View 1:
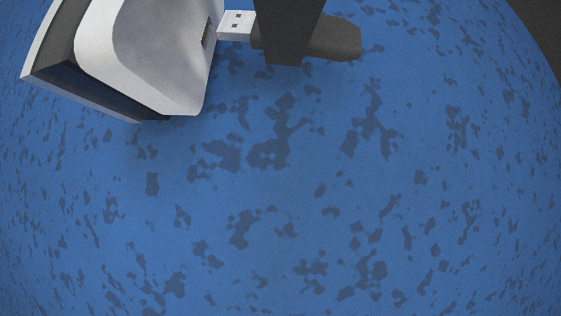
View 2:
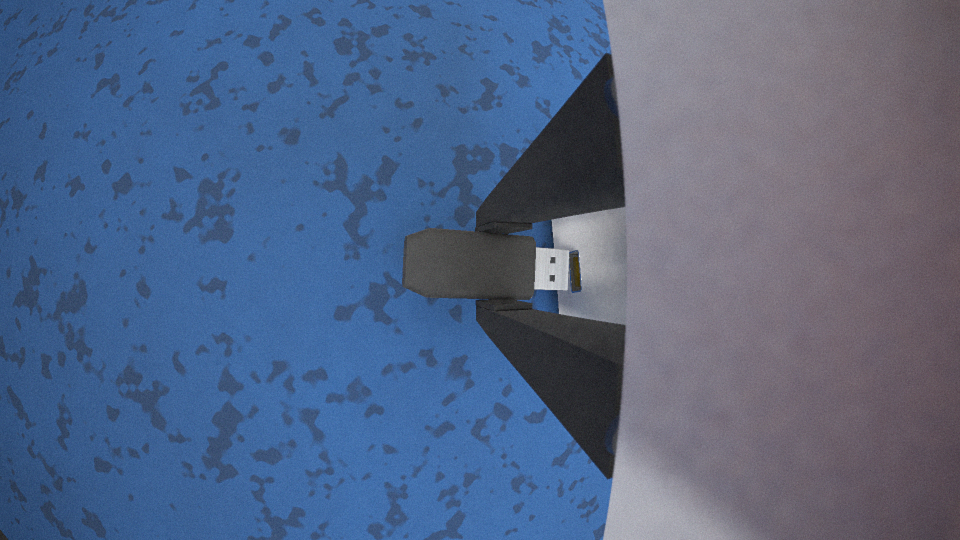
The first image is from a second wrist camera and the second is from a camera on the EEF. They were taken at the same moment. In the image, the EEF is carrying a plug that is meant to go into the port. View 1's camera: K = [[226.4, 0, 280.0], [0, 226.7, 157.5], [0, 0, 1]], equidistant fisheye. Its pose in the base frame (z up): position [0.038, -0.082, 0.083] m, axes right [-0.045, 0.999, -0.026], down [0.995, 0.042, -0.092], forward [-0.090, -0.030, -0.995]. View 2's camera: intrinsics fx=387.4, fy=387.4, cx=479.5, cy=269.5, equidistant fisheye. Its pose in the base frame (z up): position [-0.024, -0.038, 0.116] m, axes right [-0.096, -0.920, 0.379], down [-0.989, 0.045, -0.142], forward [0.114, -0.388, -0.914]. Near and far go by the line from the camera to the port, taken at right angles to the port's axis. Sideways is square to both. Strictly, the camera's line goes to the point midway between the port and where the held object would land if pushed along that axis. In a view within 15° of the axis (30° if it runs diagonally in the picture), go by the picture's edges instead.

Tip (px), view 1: (221, 24)
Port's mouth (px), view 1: (206, 32)
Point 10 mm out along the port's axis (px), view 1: (232, 31)
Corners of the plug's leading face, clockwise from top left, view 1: (225, 9), (227, 18), (217, 40), (215, 31)
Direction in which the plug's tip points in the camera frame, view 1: [-0.99, -0.14, -0.01]
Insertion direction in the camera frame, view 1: [-1.00, -0.09, 0.03]
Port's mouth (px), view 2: (575, 271)
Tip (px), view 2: (565, 270)
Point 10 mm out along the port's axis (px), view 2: (549, 271)
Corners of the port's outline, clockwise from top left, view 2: (568, 253), (577, 250), (581, 290), (572, 291)
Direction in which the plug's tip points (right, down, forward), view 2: [0.94, 0.05, 0.33]
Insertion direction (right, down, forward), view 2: [0.92, 0.00, 0.38]
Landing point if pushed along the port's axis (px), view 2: (583, 270)
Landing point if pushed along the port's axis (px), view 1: (203, 25)
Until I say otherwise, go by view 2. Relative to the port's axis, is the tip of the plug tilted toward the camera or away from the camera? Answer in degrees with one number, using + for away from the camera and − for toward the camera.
-3
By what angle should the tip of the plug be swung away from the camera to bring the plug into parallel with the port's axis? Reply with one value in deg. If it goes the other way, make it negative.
3
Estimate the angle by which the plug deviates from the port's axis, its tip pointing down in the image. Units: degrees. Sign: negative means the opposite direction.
3
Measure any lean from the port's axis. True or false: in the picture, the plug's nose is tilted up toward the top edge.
False
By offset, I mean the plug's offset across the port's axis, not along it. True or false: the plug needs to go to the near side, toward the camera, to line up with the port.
False
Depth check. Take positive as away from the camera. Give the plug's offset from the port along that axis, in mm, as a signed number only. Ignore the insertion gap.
-4.3
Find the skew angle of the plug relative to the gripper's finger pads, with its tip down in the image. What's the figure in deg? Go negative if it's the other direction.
3
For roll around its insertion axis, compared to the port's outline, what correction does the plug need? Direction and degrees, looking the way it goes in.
Counterclockwise 9°
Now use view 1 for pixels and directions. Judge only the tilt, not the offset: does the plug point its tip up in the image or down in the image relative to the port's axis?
Up
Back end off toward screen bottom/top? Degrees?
Toward screen bottom, 4°
